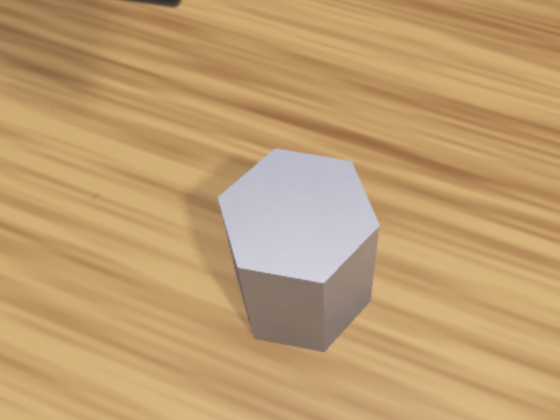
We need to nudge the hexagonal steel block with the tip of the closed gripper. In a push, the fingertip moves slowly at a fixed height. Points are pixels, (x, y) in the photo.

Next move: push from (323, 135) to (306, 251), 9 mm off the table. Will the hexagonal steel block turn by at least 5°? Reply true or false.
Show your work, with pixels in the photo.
In the photo, it goes mostly down.
The center of mass is at (300, 253). Projected to the push's height, it's at (301, 273).
The push's line passes through the center of mass.
Pushing down, through the center of mass, slides it with almost no turn.
Answer: false
